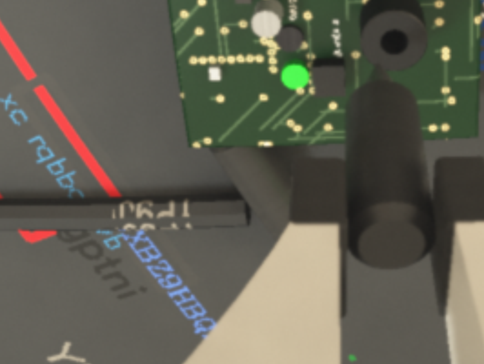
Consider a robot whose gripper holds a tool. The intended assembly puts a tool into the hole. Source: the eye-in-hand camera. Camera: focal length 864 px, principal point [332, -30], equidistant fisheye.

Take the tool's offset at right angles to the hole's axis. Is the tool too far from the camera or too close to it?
Too far from the camera, by 1.1 mm.
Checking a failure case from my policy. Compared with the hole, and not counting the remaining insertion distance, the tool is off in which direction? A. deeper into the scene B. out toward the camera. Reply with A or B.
A
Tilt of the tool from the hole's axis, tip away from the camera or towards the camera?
towards
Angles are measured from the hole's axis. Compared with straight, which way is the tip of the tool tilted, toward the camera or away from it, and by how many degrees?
Toward the camera, 2°
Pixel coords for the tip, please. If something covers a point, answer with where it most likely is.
[378, 64]
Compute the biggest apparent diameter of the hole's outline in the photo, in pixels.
28 px
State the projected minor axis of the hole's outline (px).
25 px
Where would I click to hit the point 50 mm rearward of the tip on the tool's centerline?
[388, 209]
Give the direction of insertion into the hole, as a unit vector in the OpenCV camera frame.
[0.02, -0.37, 0.93]
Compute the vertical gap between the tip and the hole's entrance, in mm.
8.0 mm
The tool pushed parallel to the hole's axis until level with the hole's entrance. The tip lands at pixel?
[376, 48]
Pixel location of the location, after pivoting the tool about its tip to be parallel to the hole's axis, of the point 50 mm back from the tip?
[387, 201]
